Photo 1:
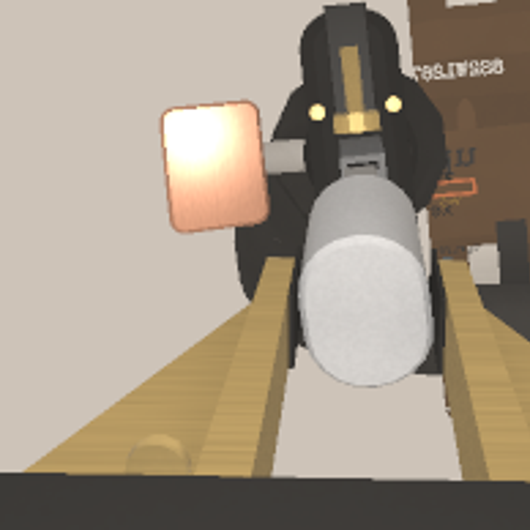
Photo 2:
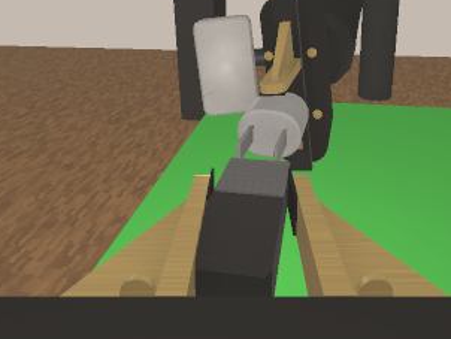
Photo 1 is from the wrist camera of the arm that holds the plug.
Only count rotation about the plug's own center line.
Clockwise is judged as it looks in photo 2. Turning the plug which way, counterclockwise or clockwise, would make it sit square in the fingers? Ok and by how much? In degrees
8.2° counterclockwise
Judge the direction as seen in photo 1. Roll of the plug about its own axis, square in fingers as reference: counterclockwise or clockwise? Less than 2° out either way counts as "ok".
counterclockwise
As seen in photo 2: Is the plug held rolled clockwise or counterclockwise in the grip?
clockwise
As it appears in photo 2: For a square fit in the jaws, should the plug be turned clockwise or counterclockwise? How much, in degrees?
8.2° counterclockwise
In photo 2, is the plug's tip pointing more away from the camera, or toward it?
toward
